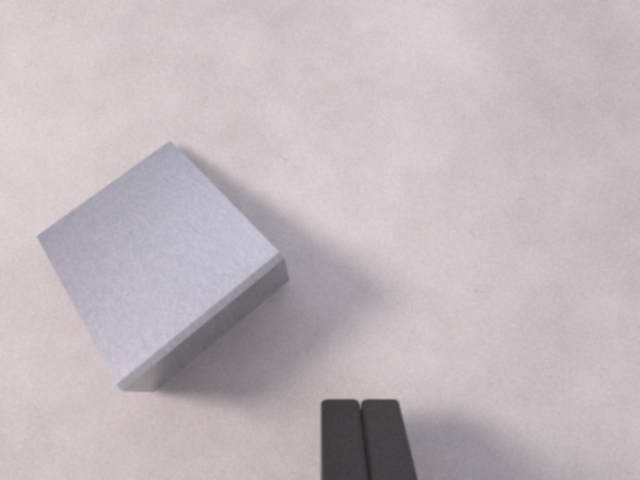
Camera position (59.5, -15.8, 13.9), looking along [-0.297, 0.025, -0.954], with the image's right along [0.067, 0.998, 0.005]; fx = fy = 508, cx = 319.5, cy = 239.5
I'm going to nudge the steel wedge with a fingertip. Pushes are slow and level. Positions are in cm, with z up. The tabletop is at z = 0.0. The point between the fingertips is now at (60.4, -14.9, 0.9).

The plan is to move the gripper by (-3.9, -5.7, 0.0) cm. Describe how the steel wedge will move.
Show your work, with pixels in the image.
The push goes from (358, 432) to (128, 287).
In the image, it goes mostly left.
The center of mass is at (171, 271).
The push's line passes below the center of mass.
Pushing left, below the center of mass, turns it clockwise.
Answer: It slides, and turns clockwise by about 35° (seen from above).

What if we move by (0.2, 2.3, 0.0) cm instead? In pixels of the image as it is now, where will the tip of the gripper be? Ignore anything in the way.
(456, 435)

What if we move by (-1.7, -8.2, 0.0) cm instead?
(20, 384)

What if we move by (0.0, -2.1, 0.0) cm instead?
(272, 439)

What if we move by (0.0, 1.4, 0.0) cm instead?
(417, 428)

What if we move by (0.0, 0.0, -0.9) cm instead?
(356, 429)
